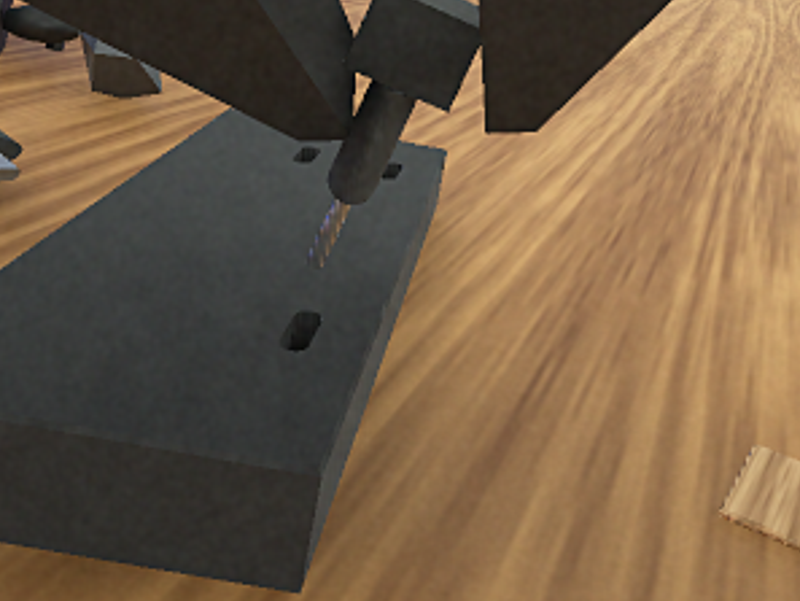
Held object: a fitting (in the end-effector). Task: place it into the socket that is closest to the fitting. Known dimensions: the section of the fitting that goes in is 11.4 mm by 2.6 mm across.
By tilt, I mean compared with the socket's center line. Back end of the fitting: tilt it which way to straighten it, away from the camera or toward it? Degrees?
Away from the camera, 3°
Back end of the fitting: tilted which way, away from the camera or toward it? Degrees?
Toward the camera, 3°
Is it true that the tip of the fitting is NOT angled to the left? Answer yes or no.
no
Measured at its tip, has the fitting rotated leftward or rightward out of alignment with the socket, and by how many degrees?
Leftward, 14°
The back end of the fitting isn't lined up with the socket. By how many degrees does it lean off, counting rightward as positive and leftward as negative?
+14°
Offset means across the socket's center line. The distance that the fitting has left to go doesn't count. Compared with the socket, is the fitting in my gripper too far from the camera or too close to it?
It's too far from the camera.
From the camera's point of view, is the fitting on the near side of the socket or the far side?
The far side.
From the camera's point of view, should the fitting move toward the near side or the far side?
Toward the near side.
